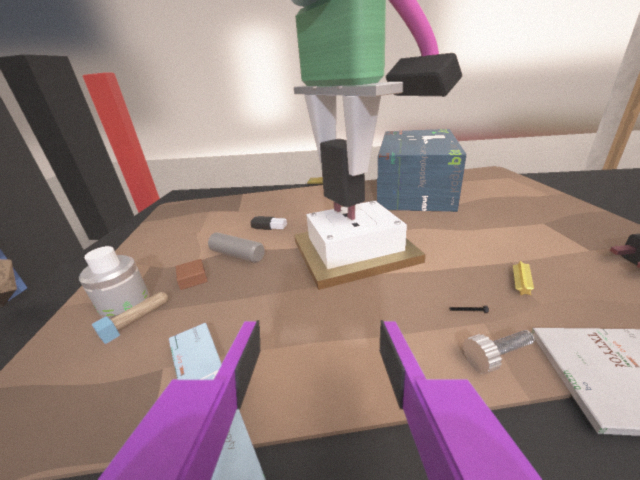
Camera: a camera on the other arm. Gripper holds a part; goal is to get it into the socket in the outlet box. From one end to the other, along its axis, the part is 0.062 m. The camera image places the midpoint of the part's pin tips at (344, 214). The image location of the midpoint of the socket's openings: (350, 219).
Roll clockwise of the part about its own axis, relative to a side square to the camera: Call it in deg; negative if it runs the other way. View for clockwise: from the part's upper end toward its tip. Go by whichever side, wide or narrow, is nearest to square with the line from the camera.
-33.6
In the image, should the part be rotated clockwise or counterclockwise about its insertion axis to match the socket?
clockwise
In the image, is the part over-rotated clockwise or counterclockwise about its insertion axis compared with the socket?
counterclockwise
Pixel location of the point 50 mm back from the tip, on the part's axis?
(341, 158)
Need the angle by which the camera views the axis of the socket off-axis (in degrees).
64.3 degrees
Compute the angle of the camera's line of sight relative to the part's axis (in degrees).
65.3 degrees
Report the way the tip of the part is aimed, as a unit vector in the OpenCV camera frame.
[0.08, 0.87, 0.49]
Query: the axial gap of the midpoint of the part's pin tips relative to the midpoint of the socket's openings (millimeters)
3.8 mm
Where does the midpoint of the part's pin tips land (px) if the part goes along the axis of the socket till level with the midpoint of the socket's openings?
(344, 218)
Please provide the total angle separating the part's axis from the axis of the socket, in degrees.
0.0 degrees
